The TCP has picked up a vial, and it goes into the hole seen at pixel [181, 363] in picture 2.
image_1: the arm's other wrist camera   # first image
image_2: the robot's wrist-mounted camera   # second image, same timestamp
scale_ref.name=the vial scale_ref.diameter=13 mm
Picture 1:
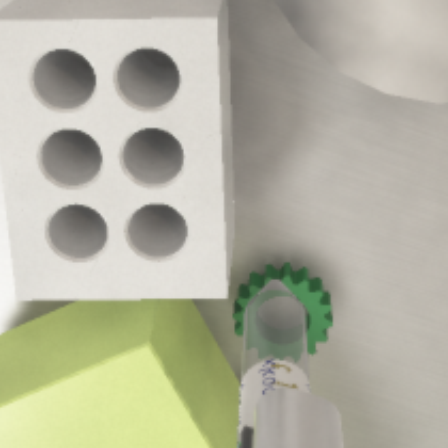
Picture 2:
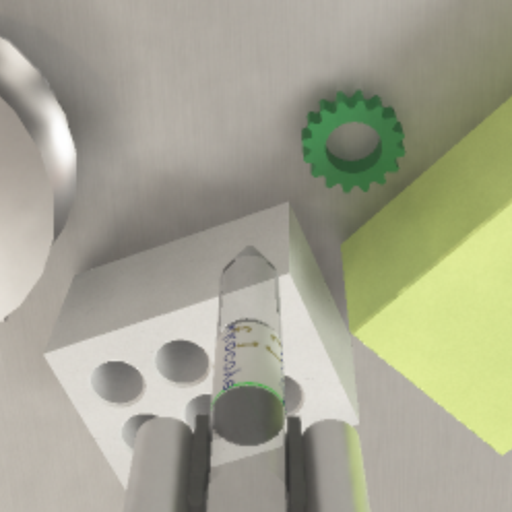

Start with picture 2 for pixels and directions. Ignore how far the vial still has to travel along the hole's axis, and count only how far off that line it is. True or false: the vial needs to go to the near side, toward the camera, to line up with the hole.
False

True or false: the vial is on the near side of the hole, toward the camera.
True

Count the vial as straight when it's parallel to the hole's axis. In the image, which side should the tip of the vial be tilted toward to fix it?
Right

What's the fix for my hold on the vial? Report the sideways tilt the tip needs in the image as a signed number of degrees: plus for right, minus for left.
2°

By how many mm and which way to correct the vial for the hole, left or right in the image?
13 mm left

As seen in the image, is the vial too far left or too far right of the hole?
Too far right

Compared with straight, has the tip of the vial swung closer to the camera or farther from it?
farther

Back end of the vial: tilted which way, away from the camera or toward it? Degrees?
Toward the camera, 2°

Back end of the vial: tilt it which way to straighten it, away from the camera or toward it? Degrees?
Away from the camera, 2°
